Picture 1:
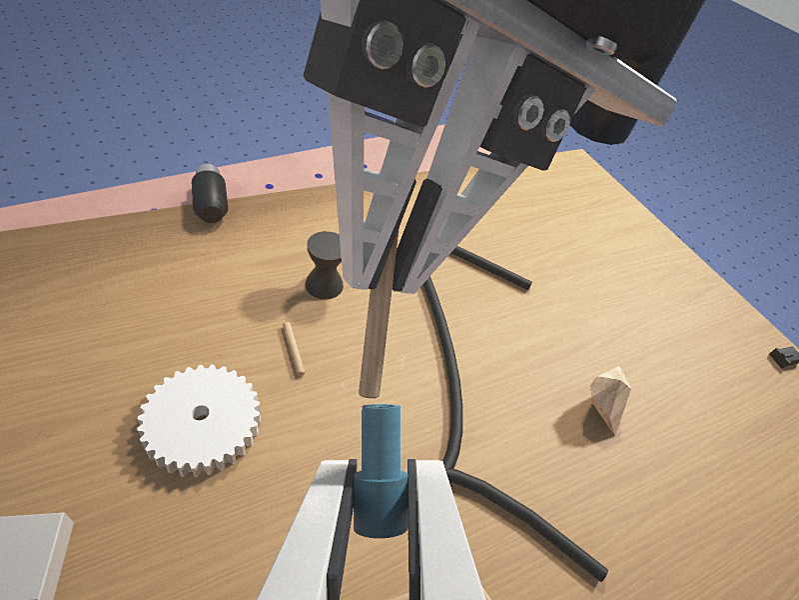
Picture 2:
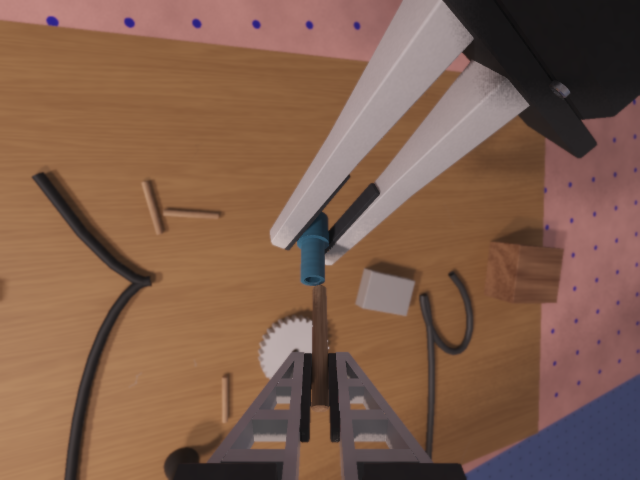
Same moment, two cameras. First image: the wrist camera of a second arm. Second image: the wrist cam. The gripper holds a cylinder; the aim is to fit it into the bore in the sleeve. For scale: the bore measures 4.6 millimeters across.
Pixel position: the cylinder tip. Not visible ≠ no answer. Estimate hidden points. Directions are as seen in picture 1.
[368, 396]
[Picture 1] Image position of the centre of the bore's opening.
[381, 406]
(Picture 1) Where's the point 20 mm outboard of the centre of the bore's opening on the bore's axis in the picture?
[381, 307]
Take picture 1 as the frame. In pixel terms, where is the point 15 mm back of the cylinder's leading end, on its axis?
[377, 322]
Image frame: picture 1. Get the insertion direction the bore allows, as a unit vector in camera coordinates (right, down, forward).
[0.00, 1.00, -0.08]
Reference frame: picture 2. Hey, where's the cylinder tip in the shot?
[319, 288]
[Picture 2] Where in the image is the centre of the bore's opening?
[312, 280]
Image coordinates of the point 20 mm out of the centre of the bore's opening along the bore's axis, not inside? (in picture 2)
[312, 344]
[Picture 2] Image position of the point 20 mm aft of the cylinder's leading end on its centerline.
[319, 348]
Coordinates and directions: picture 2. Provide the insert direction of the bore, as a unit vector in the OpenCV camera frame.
[-0.01, -0.84, 0.54]
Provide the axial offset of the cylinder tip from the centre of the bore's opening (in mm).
2.1
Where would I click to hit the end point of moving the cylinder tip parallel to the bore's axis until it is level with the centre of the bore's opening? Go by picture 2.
[319, 282]
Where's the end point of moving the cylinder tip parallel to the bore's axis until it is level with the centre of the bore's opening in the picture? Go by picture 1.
[368, 406]
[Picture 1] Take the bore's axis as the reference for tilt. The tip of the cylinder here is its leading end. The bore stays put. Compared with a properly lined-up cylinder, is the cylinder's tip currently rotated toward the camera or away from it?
The tip is rotated 8.7° away from the camera.
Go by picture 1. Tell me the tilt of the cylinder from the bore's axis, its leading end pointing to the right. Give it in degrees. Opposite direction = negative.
-6.3
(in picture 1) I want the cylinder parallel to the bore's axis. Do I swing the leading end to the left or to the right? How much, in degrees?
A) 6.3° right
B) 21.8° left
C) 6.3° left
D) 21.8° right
A
